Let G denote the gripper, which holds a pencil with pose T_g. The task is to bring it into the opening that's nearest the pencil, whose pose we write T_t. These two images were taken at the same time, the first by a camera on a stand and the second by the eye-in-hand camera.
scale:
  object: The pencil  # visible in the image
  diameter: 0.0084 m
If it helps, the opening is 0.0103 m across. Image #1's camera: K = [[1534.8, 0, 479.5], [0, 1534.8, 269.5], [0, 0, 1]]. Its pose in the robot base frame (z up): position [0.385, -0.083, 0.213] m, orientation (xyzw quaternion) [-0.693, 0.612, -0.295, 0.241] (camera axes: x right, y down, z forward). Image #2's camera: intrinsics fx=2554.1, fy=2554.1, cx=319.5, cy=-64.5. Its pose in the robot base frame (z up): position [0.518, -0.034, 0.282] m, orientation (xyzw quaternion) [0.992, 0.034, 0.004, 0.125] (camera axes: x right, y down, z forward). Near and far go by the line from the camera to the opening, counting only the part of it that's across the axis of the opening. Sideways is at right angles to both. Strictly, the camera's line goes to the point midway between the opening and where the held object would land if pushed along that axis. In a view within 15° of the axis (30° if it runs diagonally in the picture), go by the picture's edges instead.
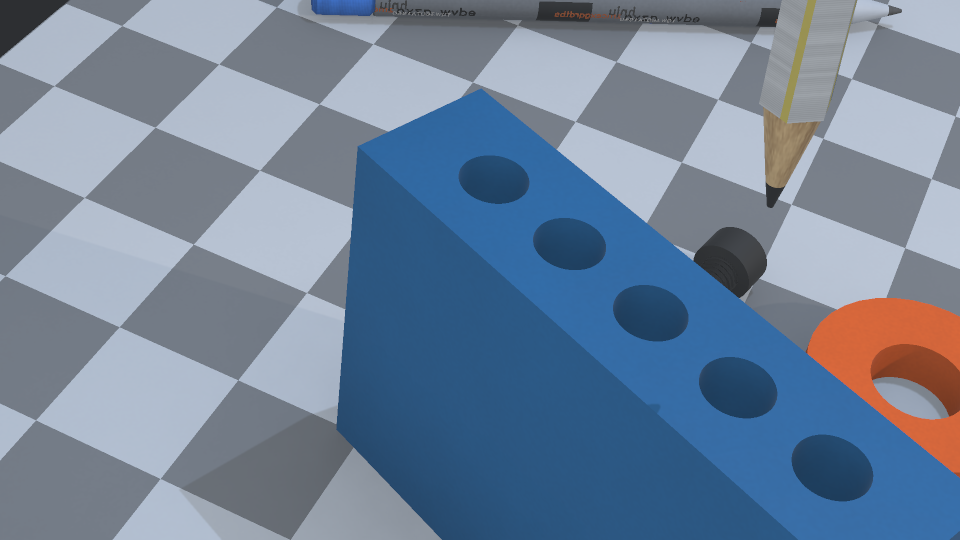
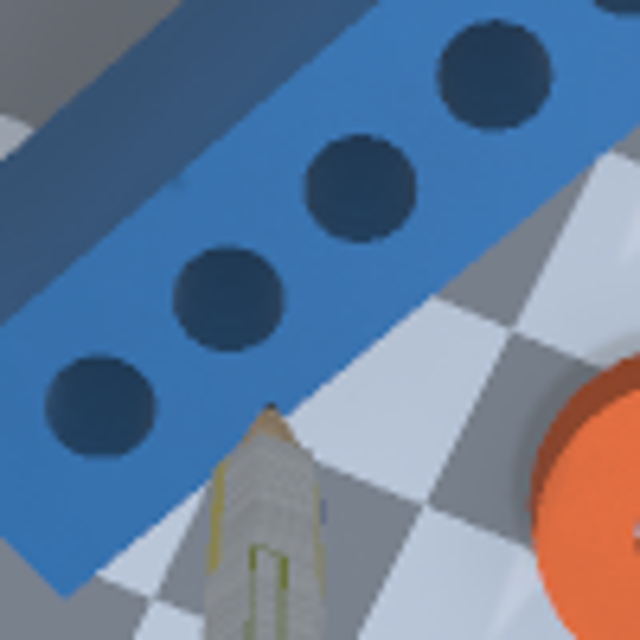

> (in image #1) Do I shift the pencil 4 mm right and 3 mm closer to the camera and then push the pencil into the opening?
Not yet. Tilt the pencil's back end 3.9° right, pivoting on its leading end. Then make that move, and slide it straight in.
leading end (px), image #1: [770, 205]
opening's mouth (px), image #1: [738, 387]
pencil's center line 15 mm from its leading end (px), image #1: [794, 106]
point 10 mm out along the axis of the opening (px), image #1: [756, 335]
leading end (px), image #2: [270, 407]
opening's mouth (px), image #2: [228, 299]
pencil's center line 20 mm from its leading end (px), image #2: [268, 508]
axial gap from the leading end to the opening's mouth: 28 mm
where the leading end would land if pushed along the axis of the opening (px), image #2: [276, 275]
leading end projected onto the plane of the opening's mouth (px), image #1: [717, 360]
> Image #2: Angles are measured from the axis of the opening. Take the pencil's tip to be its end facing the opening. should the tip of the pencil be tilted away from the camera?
no
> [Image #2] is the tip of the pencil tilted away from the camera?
yes
